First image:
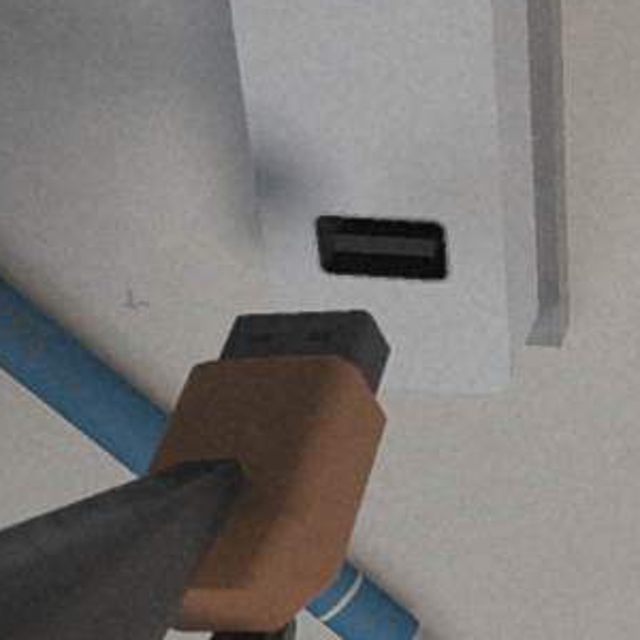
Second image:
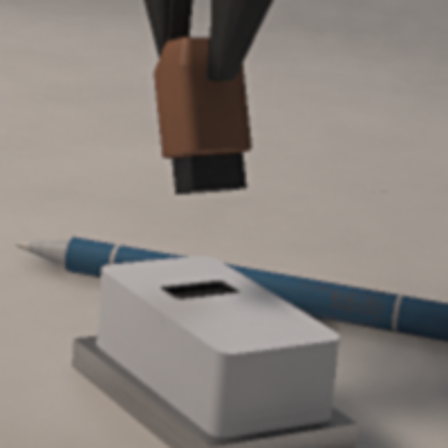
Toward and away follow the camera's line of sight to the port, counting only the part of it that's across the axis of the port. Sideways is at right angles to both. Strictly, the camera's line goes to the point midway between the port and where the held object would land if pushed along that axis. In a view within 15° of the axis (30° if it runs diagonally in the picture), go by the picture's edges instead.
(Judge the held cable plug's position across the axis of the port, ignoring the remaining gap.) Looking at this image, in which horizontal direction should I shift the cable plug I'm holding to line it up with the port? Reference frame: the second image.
To the left.

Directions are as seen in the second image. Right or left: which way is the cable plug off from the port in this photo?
It's off to the right.

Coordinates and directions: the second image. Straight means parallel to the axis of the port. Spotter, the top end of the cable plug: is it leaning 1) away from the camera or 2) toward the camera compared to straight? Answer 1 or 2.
1

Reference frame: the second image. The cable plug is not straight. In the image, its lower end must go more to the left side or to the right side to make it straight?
left
